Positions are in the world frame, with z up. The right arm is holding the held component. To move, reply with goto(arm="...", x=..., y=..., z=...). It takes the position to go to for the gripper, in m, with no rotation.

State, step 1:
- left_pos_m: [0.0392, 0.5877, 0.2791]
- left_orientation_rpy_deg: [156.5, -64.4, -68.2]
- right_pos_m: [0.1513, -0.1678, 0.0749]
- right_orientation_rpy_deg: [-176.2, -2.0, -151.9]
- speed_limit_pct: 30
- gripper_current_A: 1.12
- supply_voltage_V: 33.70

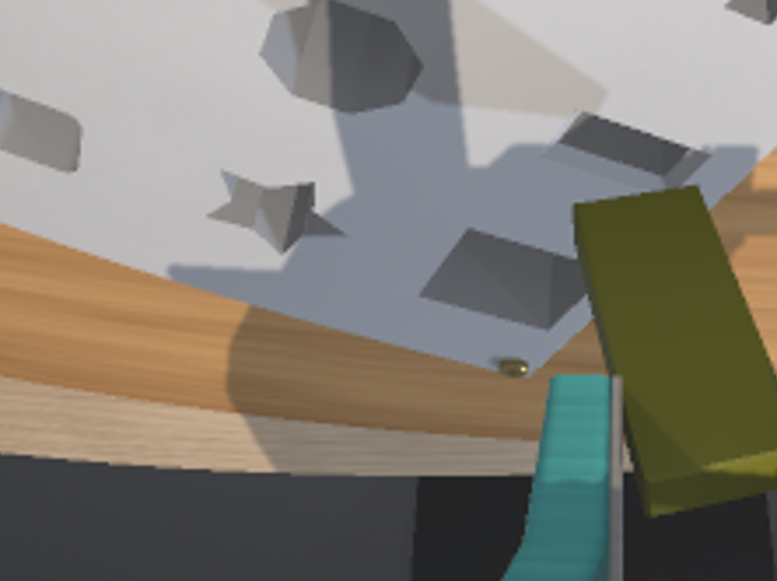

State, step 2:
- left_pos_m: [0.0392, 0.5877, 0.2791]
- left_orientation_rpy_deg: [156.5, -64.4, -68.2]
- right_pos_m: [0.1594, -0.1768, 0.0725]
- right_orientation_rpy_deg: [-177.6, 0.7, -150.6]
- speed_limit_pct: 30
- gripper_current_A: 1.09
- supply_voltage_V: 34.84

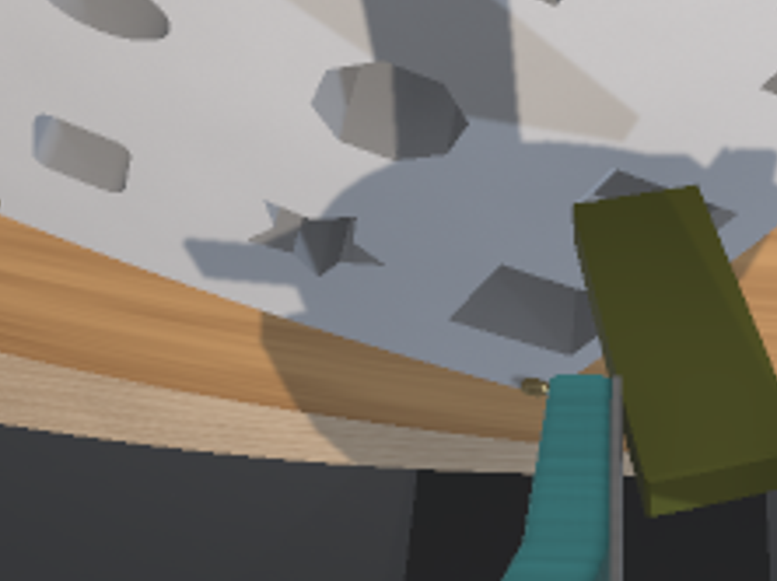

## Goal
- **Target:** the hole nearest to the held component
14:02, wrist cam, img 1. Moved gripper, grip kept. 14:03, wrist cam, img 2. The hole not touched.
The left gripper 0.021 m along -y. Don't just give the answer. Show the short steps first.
Now at [0.0392, 0.5877, 0.2791]
Move by [0.0000, -0.0210, 0.0000]
x: 0.0392 + 0.0000 = 0.0392
y: 0.5877 - 0.0210 = 0.5667
z: 0.2791 + 0.0000 = 0.2791
Answer: goto(arm="left", x=0.0392, y=0.5667, z=0.2791)
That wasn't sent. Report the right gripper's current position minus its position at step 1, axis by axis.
[0.0081, -0.0090, -0.0024]
